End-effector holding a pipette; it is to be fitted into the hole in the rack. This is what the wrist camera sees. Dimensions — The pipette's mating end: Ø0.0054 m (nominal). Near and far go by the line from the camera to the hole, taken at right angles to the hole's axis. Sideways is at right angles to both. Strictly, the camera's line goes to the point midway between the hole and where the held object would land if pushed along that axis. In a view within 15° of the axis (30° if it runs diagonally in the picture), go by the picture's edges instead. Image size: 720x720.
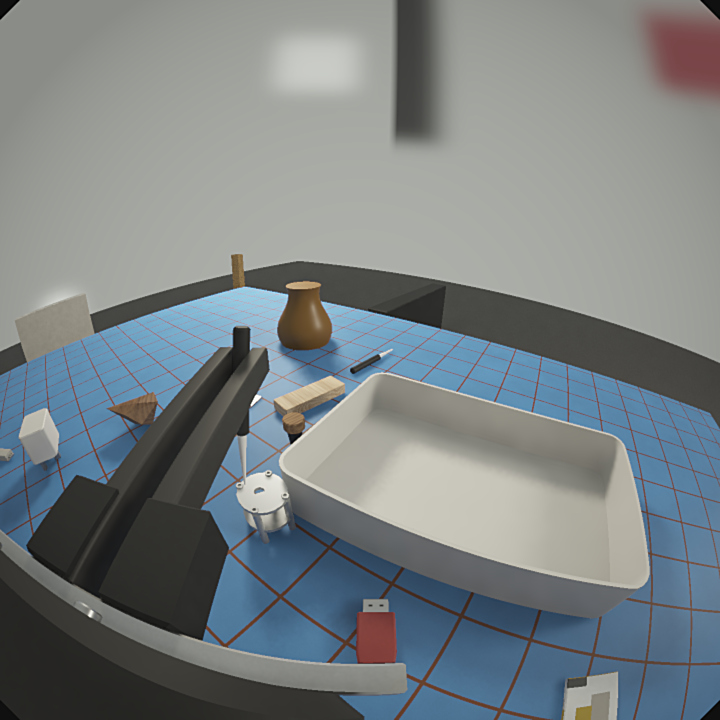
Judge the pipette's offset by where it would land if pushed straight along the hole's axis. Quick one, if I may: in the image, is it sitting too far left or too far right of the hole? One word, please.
left
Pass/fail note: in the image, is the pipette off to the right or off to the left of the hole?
Off to the left
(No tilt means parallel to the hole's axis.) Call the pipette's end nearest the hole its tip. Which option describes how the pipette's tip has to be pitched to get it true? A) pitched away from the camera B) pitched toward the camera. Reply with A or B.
A
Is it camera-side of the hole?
Yes.
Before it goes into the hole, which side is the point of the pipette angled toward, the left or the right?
It's angled toward the left.
